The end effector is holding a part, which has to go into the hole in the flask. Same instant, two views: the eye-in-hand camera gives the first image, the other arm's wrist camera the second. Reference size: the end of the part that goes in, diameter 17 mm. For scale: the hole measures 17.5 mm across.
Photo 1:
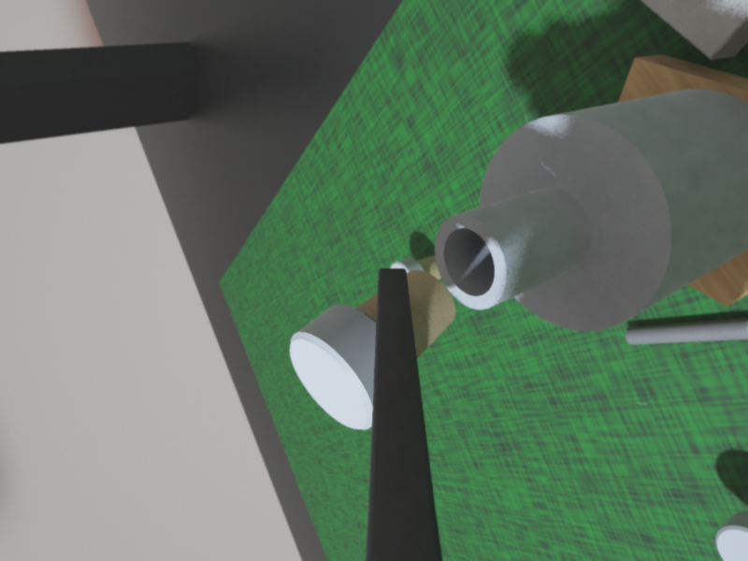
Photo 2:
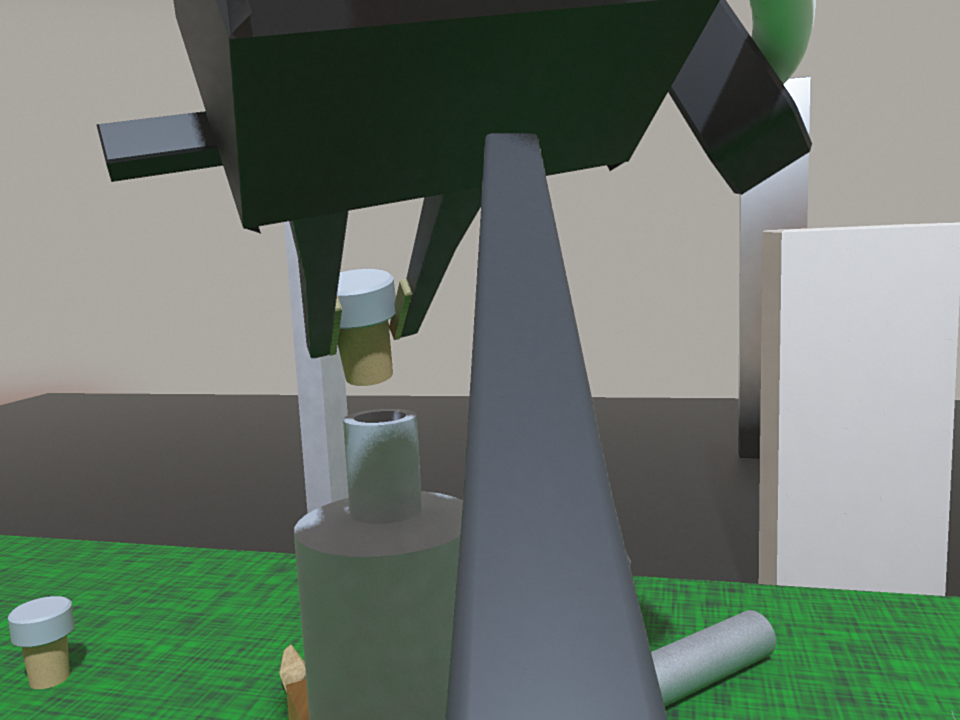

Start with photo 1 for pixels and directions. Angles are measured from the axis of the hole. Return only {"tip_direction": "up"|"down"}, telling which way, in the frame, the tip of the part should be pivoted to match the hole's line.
{"tip_direction": "down"}
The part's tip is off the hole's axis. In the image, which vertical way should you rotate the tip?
Down
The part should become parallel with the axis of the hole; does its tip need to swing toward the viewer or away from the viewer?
Toward
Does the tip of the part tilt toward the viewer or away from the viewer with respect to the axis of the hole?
Away
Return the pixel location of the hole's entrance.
(467, 262)
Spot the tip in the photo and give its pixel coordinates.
(428, 298)
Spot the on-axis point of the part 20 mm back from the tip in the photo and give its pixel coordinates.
(369, 348)
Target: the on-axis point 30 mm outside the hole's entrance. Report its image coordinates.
(368, 300)
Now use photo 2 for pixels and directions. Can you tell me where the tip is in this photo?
(369, 375)
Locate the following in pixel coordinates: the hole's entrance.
(380, 416)
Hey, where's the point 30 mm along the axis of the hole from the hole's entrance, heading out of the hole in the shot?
(374, 326)
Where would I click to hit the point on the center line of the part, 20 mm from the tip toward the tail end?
(360, 317)
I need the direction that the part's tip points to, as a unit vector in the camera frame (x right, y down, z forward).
[0.08, 0.91, 0.40]
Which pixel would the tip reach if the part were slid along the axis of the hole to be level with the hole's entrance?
(372, 419)
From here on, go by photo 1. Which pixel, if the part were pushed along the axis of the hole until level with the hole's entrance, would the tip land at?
(473, 280)
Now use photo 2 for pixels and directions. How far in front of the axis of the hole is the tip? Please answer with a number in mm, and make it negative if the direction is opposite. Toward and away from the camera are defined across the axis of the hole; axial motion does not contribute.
+3.7
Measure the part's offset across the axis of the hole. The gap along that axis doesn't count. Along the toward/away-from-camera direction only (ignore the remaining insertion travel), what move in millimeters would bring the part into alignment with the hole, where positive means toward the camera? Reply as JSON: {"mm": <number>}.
{"mm": -3.7}
